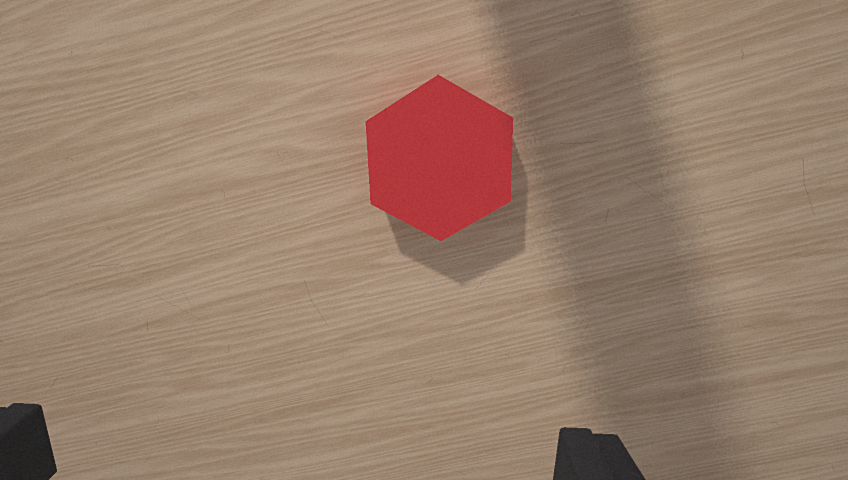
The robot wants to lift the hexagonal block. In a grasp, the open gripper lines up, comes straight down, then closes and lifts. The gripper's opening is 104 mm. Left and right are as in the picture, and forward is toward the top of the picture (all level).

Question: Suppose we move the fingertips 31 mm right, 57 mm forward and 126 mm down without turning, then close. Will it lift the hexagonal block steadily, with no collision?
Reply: Yes.
